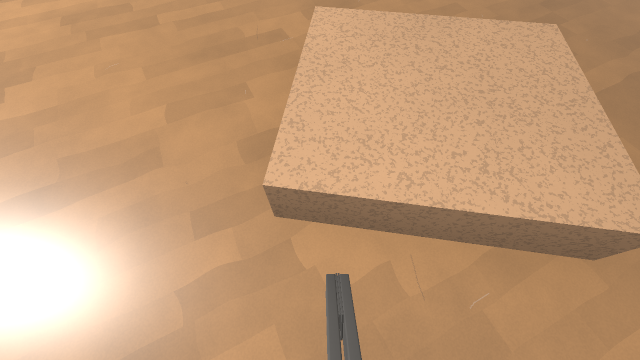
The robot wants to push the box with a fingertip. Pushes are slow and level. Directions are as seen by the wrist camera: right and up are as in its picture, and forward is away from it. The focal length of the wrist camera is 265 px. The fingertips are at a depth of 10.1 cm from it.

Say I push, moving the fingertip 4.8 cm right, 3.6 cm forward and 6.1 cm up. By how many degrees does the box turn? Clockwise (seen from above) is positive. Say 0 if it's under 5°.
0
